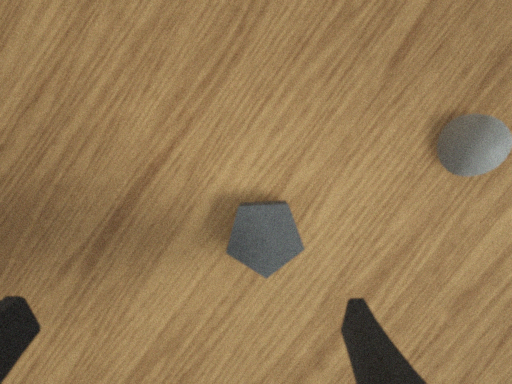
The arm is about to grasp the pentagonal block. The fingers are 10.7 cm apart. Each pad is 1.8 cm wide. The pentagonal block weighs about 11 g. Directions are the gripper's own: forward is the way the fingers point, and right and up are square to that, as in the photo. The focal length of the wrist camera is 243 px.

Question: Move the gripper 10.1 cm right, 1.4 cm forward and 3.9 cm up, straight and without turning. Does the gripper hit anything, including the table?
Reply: No.

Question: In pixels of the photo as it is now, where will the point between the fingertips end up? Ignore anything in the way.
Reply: (493, 194)

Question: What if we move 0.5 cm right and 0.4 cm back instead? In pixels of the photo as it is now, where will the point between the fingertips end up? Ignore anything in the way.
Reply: (202, 325)

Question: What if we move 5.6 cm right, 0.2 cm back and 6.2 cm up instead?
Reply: (404, 134)

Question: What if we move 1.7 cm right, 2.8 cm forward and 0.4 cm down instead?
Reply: (243, 265)

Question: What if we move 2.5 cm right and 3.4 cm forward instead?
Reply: (259, 249)

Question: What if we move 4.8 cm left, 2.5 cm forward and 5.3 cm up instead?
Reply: (48, 141)
